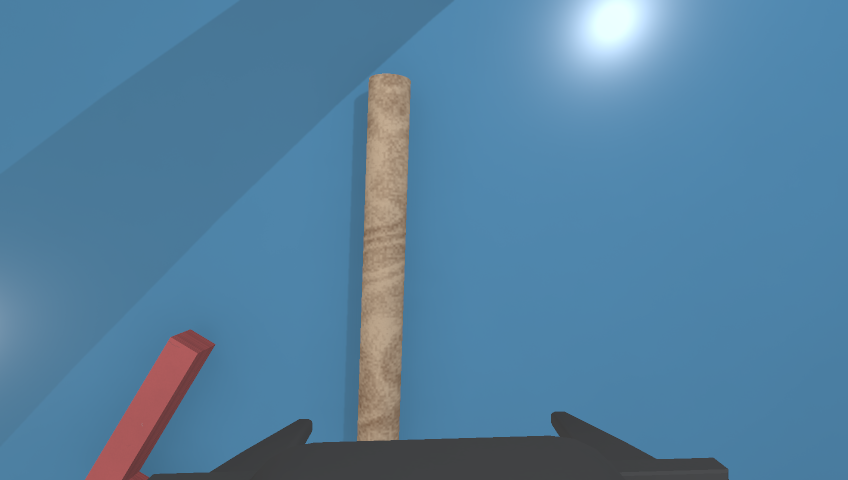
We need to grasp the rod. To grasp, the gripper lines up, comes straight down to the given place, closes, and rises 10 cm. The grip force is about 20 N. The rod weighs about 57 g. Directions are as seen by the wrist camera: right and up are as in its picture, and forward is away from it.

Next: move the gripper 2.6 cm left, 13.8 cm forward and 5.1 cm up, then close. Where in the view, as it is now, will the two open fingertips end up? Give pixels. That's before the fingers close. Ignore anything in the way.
[320, 247] and [444, 243]

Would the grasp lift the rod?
Yes.

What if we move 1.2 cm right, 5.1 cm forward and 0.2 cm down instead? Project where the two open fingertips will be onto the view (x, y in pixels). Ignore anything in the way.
[370, 383] and [548, 377]

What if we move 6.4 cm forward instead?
[346, 369] and [512, 364]

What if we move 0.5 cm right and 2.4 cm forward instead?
[343, 400] and [548, 394]
